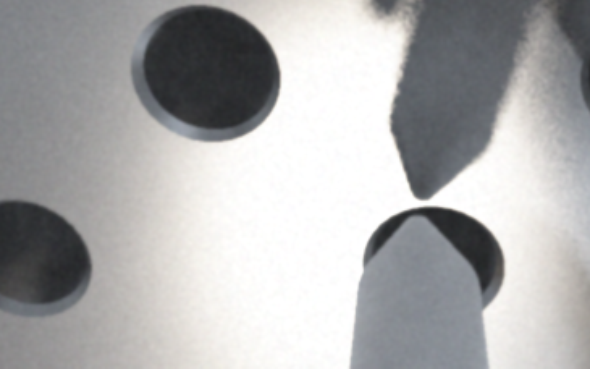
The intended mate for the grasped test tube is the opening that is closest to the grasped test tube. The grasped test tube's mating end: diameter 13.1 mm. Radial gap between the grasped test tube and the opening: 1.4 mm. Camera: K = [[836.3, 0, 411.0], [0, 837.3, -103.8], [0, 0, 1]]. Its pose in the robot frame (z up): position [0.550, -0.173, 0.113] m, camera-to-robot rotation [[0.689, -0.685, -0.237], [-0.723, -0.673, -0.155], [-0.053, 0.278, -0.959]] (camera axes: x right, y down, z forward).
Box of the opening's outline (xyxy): [370, 212, 496, 318]
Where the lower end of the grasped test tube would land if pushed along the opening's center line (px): [418, 209]
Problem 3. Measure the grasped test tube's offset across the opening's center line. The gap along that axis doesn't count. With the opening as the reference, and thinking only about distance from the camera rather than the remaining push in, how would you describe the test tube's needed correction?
Further from the camera
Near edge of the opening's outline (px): [436, 212]
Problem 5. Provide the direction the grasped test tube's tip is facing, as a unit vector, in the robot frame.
[-0.08, 0.00, -1.00]
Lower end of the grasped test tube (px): [417, 228]
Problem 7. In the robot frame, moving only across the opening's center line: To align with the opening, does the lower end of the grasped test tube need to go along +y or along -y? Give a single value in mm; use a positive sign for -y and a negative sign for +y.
+7.1
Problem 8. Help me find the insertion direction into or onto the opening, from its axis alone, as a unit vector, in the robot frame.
[0.00, 0.00, -1.00]
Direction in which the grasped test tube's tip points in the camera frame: [0.00, -0.22, 0.98]
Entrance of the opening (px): [433, 266]
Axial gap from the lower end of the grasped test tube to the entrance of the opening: 3.5 mm
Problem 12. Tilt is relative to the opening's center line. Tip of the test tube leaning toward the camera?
No
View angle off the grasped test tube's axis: 34°
